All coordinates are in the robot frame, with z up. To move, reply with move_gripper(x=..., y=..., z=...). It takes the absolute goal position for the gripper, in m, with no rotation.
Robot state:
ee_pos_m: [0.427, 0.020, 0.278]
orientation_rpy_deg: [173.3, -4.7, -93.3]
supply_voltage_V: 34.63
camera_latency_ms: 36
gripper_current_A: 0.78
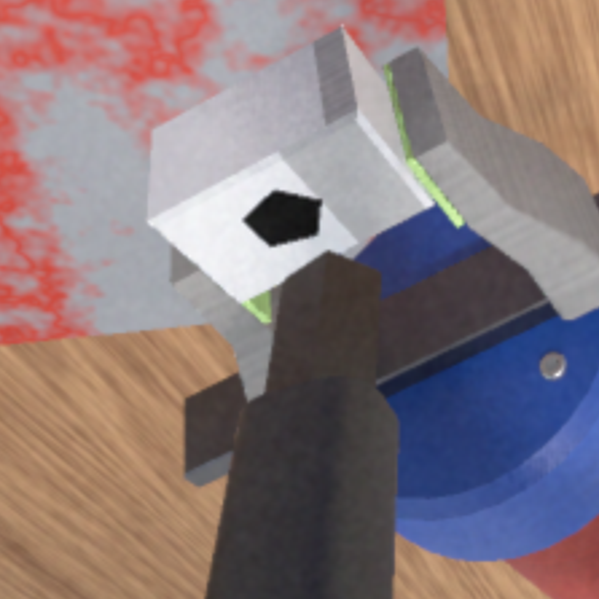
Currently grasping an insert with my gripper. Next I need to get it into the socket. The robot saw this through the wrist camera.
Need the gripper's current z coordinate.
0.278
